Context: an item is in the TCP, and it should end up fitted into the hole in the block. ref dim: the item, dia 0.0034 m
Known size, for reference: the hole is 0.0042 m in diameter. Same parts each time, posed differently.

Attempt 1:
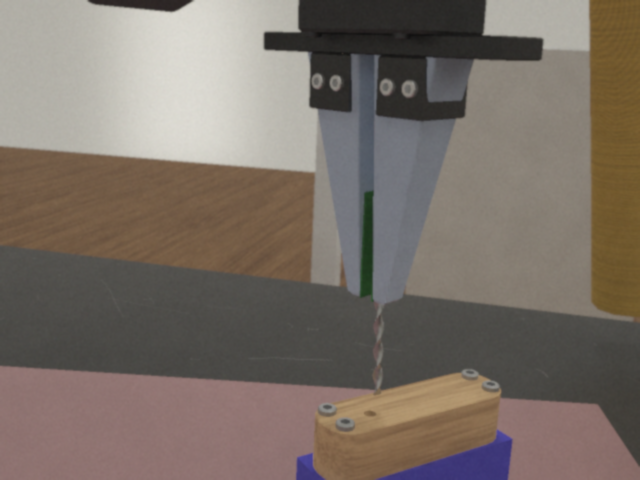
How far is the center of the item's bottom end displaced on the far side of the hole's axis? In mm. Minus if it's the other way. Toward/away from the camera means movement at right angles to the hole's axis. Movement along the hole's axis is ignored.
2.2
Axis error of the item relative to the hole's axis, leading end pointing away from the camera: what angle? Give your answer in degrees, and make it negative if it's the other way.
-2
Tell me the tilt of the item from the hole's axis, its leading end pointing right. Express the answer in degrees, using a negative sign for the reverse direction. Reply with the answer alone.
3
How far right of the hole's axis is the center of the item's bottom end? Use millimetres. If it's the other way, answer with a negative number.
2.0
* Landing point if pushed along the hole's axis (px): [376, 410]

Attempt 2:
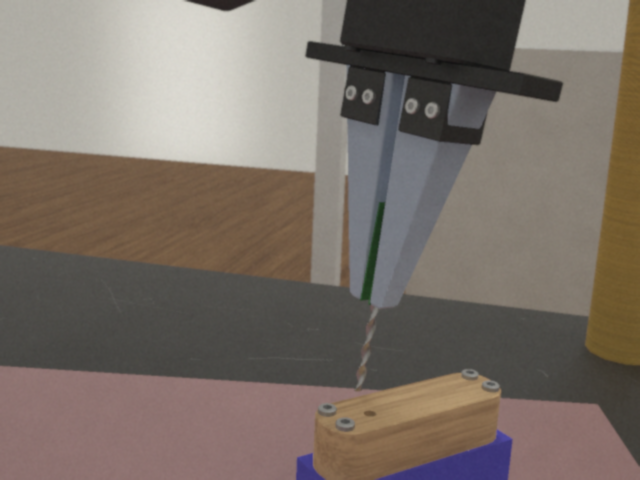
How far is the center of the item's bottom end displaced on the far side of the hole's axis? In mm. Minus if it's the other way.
15.9
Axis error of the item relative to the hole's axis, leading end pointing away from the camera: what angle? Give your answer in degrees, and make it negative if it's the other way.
-1
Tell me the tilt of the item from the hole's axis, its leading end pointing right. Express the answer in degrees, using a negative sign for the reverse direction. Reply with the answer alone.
-7
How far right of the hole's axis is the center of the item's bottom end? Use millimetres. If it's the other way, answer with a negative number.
-4.6
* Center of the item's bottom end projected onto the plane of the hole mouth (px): [358, 391]

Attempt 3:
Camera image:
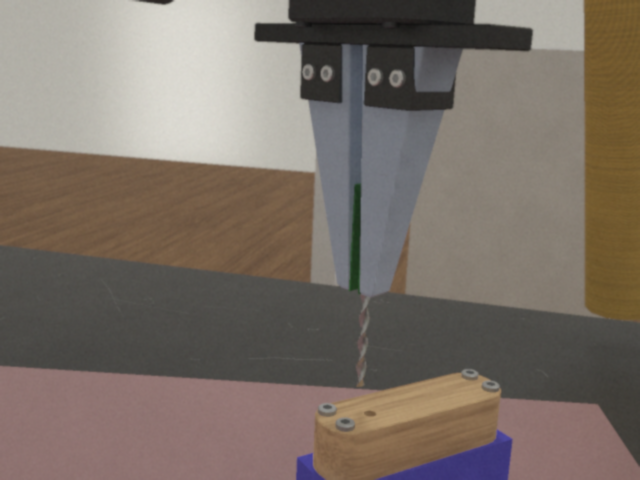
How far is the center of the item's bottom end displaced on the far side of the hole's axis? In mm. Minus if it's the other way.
2.5
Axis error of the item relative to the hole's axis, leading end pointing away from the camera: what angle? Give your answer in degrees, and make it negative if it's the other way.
0
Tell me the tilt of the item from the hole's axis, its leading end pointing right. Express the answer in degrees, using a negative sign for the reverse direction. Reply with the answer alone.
0
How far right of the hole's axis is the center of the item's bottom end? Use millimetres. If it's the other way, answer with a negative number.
-3.9
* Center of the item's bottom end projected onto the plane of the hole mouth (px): [358, 409]

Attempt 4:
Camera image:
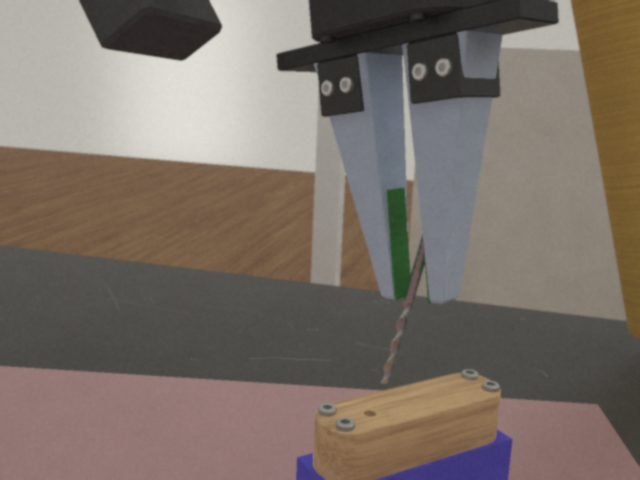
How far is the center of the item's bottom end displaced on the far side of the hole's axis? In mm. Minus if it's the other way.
5.3
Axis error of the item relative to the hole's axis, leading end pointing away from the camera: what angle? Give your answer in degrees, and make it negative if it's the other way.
10
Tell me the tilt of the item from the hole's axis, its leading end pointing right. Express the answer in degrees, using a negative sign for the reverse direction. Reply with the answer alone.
-10
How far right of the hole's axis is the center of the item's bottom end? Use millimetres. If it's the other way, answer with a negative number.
4.0
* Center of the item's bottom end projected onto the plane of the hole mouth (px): [382, 407]

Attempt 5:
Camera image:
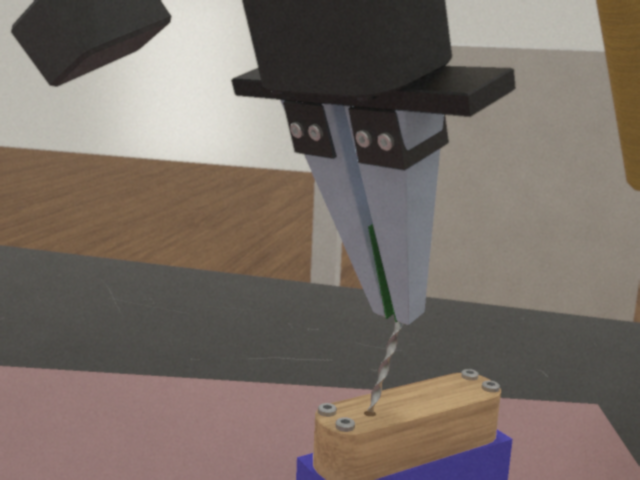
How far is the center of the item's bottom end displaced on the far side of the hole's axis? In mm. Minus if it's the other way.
0.1
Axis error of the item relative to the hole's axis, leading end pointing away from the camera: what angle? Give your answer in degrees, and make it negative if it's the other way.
-16
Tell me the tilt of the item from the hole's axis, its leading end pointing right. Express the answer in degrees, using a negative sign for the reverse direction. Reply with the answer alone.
-14
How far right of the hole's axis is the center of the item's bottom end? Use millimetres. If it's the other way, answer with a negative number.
0.1
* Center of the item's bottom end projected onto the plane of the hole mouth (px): [370, 413]

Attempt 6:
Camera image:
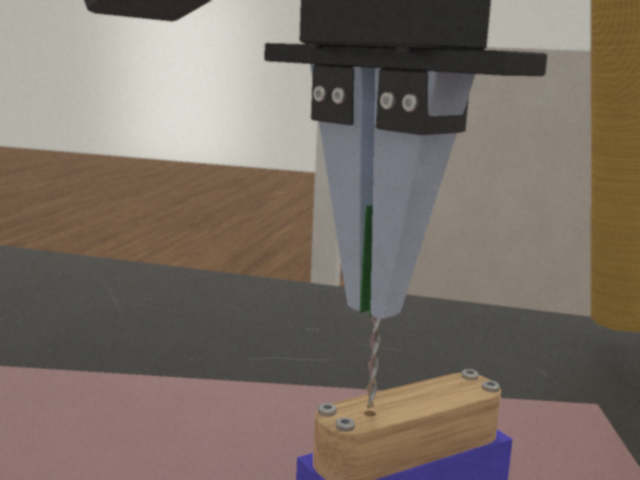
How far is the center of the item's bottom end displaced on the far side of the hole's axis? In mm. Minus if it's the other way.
0.0
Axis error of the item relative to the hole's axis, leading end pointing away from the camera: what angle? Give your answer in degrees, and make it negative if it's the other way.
0
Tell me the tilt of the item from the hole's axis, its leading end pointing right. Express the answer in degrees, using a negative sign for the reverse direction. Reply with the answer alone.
0
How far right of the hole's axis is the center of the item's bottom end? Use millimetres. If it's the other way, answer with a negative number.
0.0
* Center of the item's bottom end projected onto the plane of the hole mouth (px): [370, 413]

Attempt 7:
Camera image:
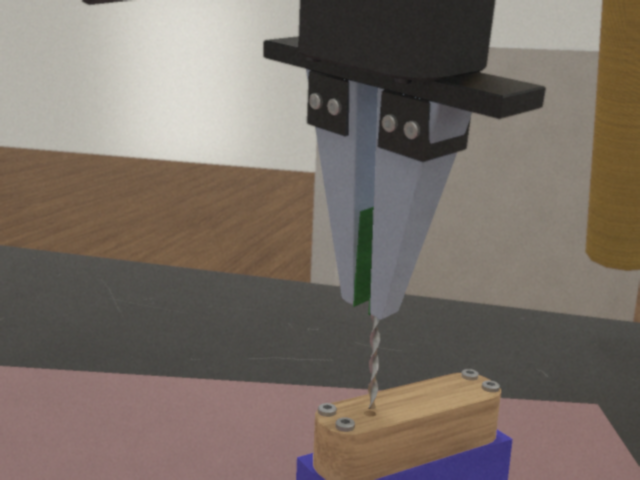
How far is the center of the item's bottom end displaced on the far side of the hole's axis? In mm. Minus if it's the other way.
3.1
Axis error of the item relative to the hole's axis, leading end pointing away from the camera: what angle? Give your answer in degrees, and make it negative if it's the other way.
-12
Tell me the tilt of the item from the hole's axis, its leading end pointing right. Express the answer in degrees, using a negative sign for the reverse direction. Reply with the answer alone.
1
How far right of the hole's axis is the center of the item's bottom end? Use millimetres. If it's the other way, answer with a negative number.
0.6
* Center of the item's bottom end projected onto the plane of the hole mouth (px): [372, 409]

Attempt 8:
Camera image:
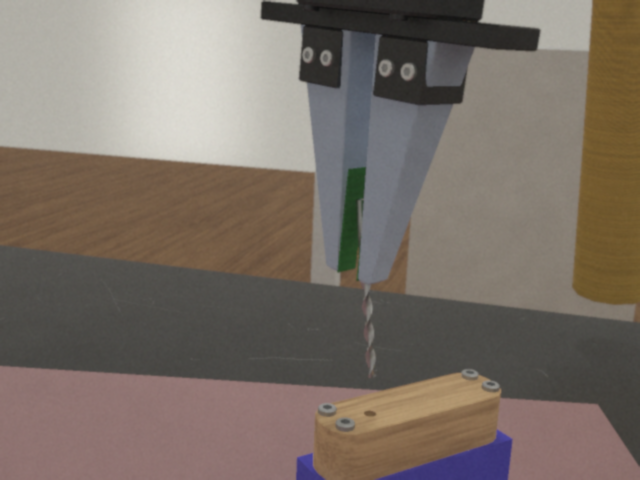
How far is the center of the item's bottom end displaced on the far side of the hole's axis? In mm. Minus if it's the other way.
1.1
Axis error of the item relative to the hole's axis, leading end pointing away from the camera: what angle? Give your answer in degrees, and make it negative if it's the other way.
-7
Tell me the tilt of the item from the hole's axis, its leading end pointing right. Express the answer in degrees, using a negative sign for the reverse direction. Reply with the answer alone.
7
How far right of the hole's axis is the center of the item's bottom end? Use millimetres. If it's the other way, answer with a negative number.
-0.2
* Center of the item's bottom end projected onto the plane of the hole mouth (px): [369, 412]
